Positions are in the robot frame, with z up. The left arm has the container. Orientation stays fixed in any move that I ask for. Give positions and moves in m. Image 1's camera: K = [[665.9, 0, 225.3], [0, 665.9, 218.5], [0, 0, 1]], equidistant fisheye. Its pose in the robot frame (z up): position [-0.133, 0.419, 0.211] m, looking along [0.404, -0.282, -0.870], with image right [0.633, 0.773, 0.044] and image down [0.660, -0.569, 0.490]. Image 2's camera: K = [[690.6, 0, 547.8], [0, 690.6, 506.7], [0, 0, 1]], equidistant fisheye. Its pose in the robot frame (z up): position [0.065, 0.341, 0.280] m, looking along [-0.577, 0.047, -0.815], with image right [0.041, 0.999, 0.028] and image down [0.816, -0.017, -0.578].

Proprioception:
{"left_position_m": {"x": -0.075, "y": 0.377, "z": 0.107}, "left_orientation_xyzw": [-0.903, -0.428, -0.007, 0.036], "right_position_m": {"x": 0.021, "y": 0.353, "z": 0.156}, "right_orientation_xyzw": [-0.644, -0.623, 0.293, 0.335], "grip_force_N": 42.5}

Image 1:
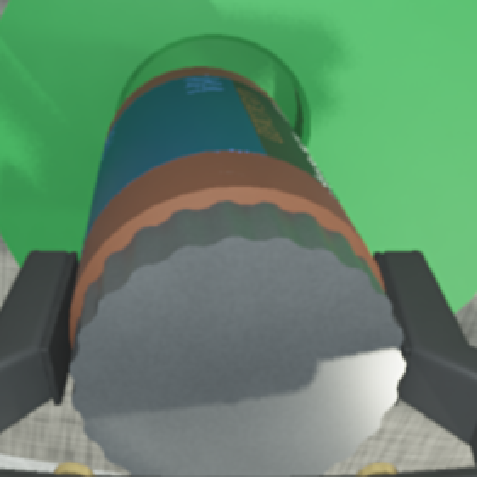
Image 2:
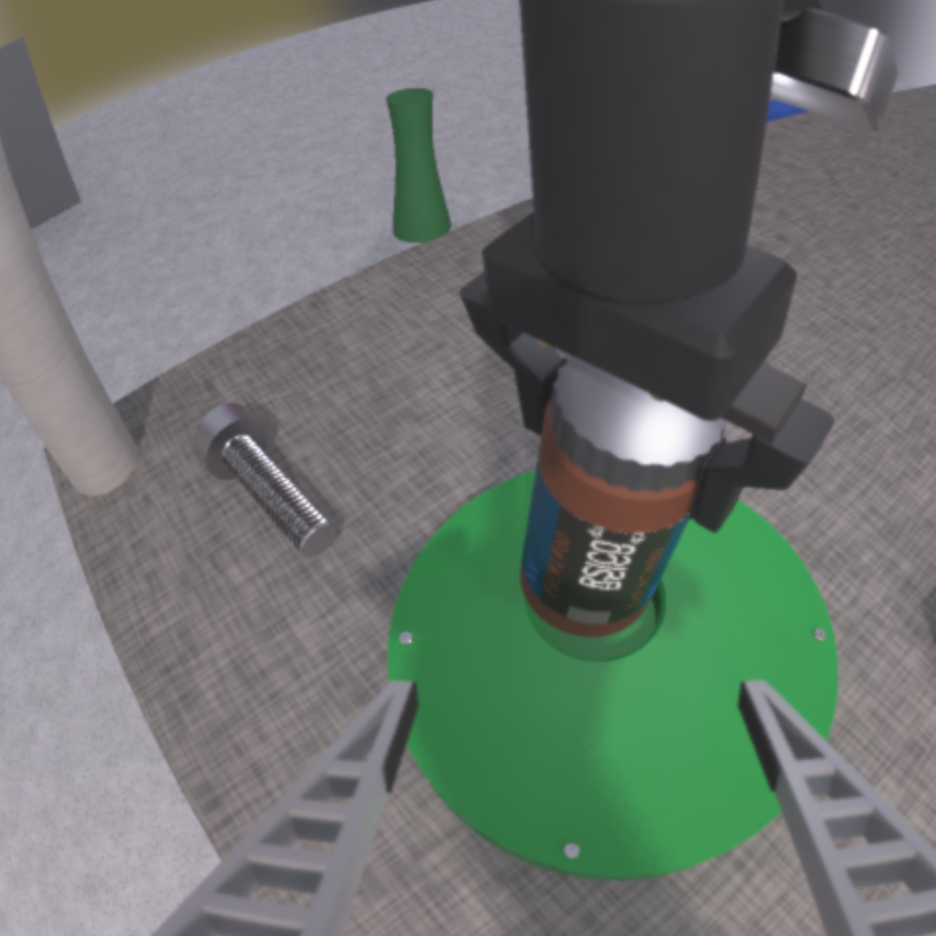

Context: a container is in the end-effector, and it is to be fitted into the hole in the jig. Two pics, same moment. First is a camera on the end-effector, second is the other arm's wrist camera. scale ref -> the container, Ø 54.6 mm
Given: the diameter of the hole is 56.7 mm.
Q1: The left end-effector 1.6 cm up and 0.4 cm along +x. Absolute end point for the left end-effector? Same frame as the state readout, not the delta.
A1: {"x": -0.071, "y": 0.377, "z": 0.123}
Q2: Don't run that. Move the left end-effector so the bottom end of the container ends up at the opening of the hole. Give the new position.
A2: {"x": -0.074, "y": 0.382, "z": 0.093}
